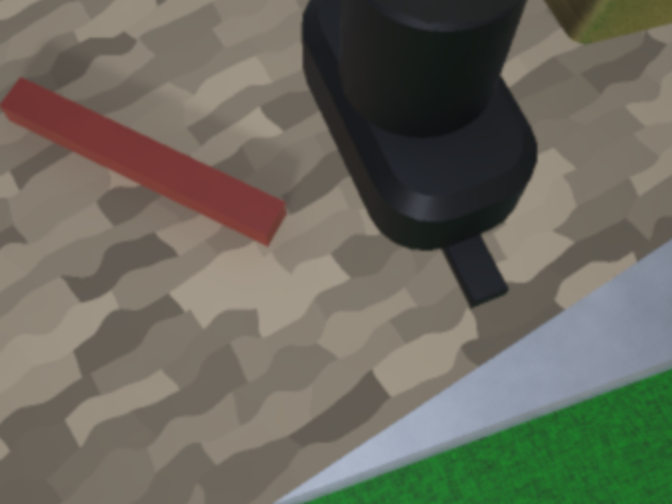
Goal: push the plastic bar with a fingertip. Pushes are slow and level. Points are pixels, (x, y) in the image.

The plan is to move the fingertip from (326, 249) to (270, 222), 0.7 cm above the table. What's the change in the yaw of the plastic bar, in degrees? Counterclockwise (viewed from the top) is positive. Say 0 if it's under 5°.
0
